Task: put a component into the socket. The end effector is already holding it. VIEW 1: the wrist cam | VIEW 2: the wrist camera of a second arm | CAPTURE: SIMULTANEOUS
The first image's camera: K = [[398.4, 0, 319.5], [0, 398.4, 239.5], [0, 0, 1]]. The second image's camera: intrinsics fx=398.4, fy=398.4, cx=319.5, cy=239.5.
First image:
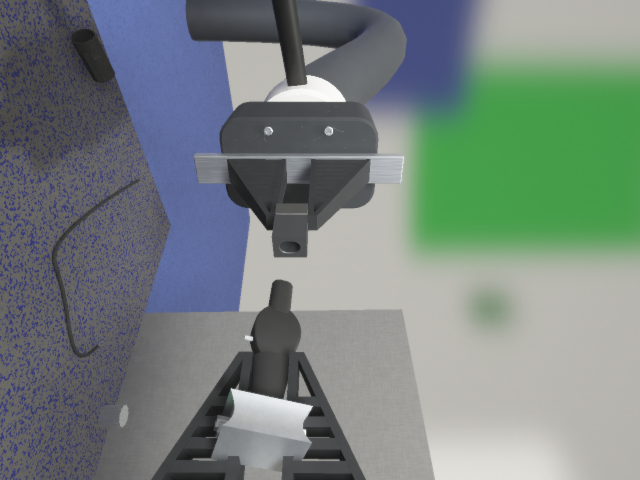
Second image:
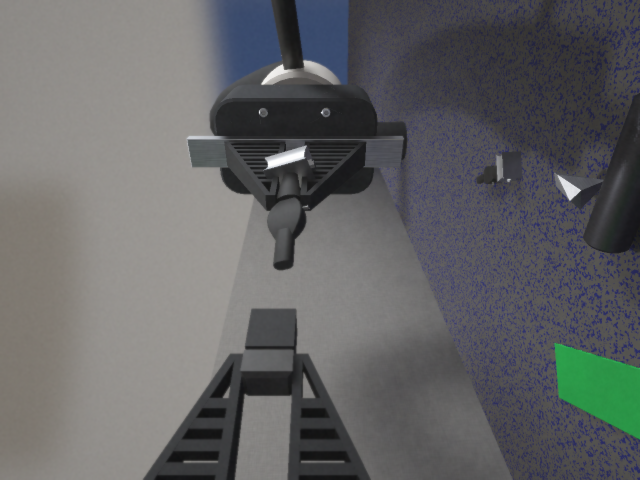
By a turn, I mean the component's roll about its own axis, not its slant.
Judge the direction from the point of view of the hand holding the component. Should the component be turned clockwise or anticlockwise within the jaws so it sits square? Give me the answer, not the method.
Anticlockwise
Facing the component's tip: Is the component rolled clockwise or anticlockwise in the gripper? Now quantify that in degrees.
19 degrees anticlockwise
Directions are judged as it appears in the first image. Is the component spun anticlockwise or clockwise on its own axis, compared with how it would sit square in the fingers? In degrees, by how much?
19 degrees clockwise
